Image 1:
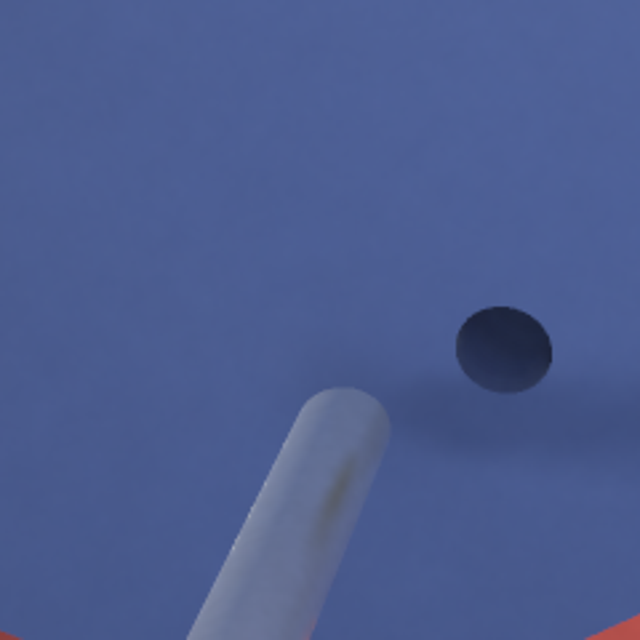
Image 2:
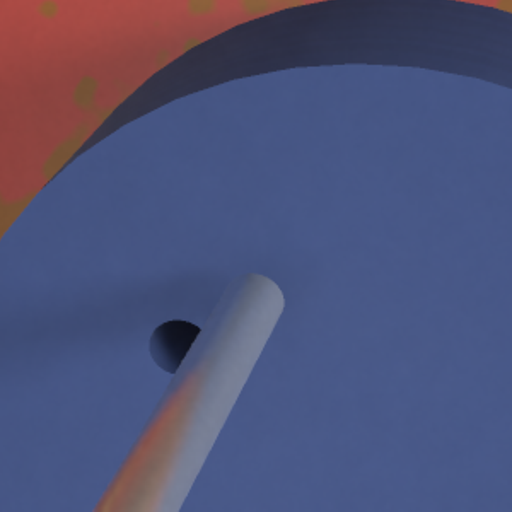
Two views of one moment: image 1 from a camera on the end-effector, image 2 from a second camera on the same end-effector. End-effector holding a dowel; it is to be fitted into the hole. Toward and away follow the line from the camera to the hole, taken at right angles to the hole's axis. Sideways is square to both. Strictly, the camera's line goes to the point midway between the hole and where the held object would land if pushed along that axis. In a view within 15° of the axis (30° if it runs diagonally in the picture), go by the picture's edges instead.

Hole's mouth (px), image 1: [503, 350]
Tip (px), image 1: [343, 430]
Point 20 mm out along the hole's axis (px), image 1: [398, 560]
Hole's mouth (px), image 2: [179, 347]
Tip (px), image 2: [254, 299]
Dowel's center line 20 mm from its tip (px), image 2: [168, 452]
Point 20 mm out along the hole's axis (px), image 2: [105, 485]
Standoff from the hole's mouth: 2.1 mm
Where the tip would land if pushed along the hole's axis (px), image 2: [260, 287]
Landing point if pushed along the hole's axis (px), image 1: [355, 410]

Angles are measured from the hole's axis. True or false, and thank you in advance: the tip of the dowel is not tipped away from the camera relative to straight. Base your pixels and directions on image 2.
True

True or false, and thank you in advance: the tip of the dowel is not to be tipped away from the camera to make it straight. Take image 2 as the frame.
False

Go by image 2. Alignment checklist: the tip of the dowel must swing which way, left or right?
left

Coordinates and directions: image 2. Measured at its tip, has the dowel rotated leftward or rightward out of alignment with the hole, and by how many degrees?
Rightward, 2.3°

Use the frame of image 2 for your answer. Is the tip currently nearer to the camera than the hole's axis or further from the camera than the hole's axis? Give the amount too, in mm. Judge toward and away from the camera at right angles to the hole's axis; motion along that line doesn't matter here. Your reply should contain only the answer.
Nearer, 8.4 mm

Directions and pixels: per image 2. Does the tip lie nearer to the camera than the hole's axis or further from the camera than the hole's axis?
Nearer
